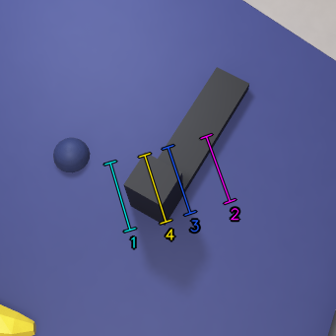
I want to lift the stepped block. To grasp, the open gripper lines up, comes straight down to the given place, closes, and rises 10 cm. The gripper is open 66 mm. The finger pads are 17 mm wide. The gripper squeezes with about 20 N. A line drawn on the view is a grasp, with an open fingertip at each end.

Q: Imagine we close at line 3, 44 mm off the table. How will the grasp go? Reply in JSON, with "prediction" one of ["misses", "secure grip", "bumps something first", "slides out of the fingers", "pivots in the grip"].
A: {"prediction": "slides out of the fingers"}
